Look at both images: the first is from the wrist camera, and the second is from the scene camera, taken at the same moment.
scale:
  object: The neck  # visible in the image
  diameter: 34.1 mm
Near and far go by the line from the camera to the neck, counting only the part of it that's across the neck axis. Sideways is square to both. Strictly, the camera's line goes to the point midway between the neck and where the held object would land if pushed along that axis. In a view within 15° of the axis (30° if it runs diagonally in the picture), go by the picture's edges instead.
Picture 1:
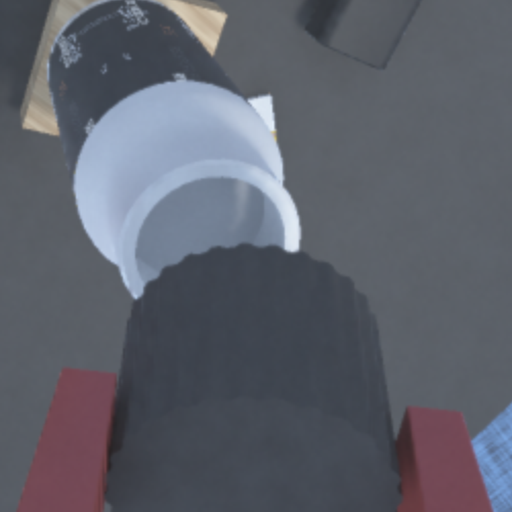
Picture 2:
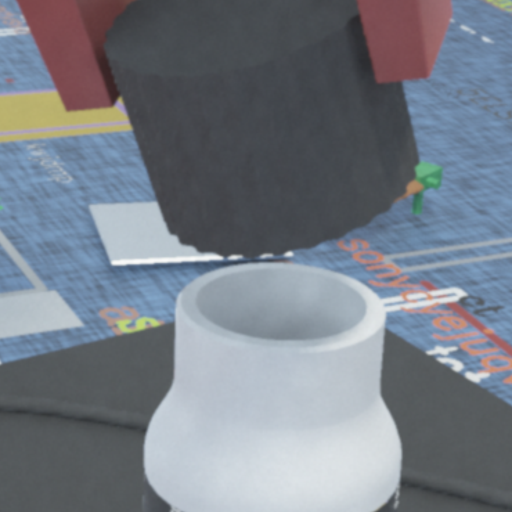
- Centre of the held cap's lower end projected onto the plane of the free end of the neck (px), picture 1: (218, 271)
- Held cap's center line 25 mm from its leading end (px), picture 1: (251, 468)
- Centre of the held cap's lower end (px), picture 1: (251, 339)
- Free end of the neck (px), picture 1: (211, 247)
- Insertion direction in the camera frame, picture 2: [-0.09, 0.90, 0.44]

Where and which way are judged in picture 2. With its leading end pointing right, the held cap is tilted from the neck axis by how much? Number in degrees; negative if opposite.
17

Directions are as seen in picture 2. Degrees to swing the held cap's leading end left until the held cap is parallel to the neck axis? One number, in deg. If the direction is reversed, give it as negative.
17

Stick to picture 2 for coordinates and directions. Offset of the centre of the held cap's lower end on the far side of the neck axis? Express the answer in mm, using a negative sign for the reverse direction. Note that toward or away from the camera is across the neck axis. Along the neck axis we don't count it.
-5.3

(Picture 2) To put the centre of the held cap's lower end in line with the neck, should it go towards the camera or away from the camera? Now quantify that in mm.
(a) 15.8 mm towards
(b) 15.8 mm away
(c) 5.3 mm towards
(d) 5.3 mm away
d

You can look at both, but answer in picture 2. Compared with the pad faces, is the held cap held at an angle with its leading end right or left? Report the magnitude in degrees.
0°

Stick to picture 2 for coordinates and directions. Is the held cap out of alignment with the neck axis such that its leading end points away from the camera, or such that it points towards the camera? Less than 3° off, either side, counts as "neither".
Away
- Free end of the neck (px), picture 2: (281, 303)
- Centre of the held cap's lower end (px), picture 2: (290, 183)
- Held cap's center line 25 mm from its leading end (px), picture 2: (249, 38)
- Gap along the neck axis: 22.8 mm
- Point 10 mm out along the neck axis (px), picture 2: (284, 246)
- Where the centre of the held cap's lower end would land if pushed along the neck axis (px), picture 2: (283, 316)
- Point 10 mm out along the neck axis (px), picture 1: (224, 274)

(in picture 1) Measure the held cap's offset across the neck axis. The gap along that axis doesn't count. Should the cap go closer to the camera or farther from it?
Closer

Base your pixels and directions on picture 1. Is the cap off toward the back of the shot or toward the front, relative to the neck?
Toward the back
